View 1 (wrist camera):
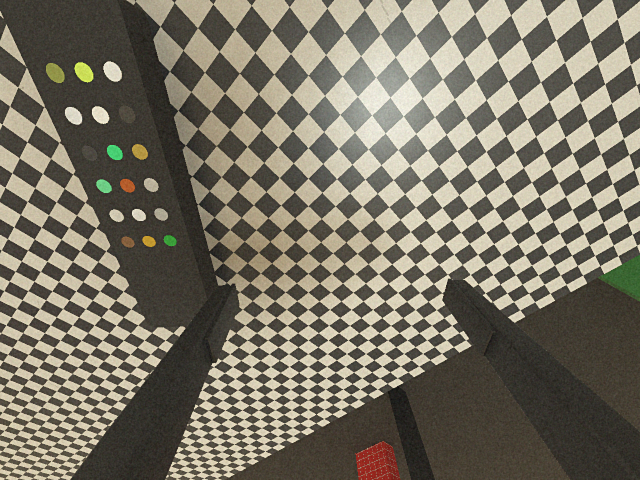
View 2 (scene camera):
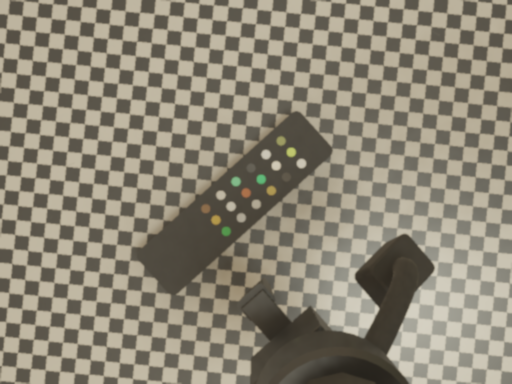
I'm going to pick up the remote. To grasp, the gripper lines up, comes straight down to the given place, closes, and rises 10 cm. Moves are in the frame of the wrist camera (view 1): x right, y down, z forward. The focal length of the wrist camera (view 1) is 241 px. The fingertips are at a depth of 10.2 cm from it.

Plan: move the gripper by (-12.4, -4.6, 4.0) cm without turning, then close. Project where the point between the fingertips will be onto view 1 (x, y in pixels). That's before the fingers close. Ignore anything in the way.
(125, 199)

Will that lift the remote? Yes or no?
Yes

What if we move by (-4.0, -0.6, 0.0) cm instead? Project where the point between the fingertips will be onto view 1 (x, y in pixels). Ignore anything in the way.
(247, 278)

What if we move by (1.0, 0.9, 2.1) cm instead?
(357, 300)

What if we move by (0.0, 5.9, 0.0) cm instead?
(341, 431)

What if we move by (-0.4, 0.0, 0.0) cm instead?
(331, 291)
